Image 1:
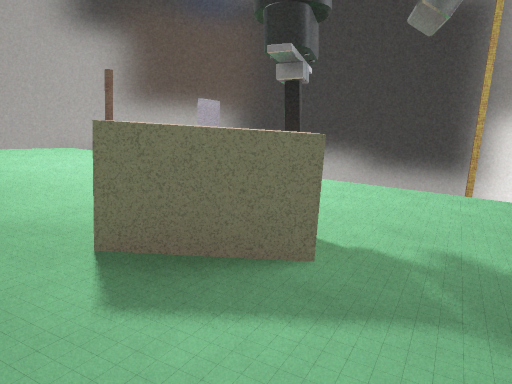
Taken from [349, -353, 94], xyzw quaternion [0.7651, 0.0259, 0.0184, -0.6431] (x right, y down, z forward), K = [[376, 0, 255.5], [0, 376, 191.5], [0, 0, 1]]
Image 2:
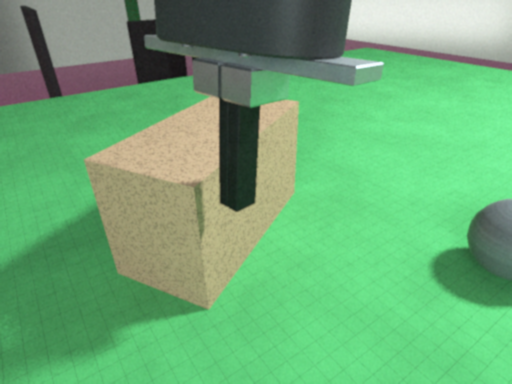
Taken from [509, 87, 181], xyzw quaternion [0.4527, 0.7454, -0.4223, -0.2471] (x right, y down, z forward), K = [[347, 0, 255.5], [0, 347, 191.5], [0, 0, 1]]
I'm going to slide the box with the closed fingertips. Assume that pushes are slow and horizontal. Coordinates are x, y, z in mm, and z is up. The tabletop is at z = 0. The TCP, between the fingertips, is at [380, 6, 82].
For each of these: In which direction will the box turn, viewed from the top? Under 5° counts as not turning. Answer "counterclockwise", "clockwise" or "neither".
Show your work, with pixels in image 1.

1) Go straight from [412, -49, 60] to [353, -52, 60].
Center of mass: [212, 185]
Path: [336, 175] to [264, 170]
Looking along the push, its line passes 2 mm right of the center of mass.
That leaves almost no lever to turn it.
Answer: neither
